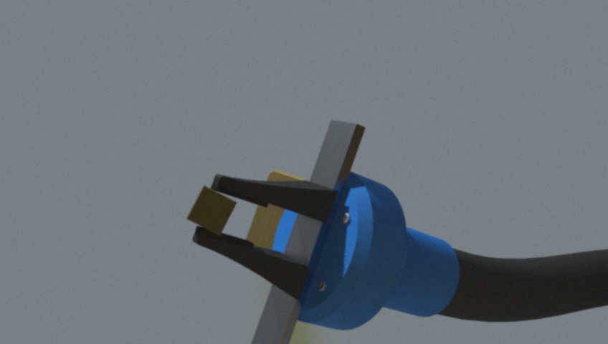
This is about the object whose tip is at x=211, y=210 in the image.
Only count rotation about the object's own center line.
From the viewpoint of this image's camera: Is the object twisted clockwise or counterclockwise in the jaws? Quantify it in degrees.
Clockwise, 7.7°
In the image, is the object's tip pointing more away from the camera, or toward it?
Toward
